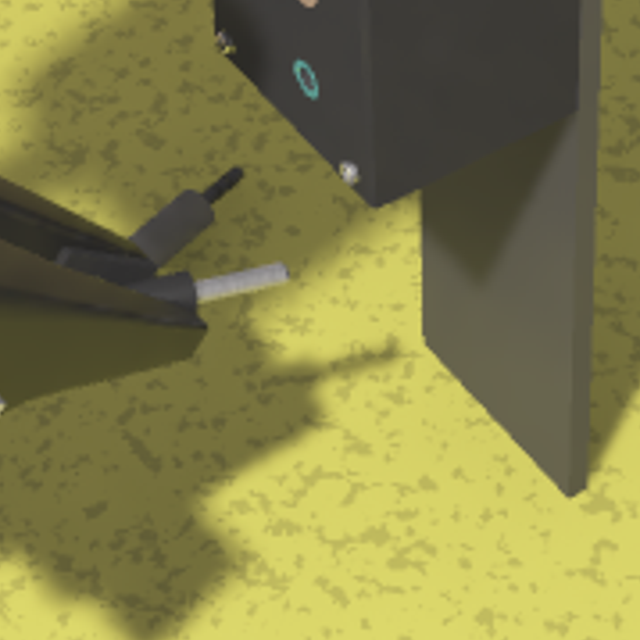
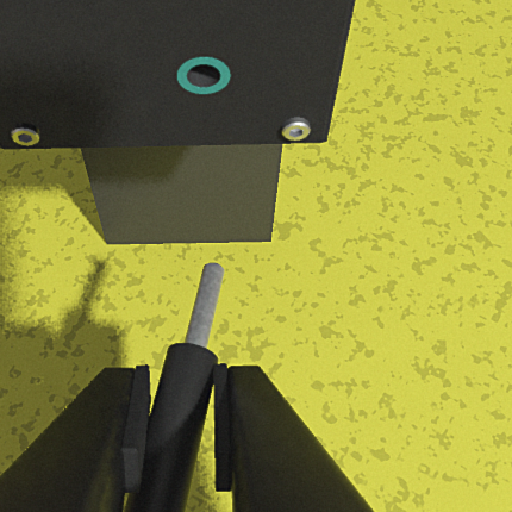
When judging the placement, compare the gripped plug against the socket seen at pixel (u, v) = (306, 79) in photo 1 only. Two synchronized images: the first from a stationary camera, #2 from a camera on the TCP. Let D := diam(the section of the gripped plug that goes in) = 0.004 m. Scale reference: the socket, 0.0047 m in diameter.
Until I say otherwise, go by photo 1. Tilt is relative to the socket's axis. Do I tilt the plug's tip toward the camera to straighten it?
No.
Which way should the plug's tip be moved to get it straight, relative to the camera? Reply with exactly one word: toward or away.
away
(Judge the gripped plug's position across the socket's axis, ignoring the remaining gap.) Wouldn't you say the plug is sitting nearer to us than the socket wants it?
No
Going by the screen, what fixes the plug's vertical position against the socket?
Bring it higher
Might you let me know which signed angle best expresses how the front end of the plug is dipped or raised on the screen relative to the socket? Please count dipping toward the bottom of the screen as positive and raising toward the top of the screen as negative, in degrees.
+12.9°
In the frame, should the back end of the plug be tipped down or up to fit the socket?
down
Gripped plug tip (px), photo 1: (286, 272)
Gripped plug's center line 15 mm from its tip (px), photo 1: (207, 290)
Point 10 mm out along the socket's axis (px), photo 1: (257, 102)
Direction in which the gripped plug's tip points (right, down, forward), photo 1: [0.91, -0.19, 0.36]
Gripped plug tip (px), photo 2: (214, 266)
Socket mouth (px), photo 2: (203, 76)
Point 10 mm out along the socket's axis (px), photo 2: (204, 133)
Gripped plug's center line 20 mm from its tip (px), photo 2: (190, 366)
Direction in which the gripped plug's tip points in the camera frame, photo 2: [0.21, -0.77, 0.60]
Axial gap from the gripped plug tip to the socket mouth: 7 mm
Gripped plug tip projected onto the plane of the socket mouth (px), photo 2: (213, 233)
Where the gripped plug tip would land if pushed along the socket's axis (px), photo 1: (319, 255)
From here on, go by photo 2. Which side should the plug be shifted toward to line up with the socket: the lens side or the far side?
the lens side
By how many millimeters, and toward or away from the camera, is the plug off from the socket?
43 mm away from the camera.
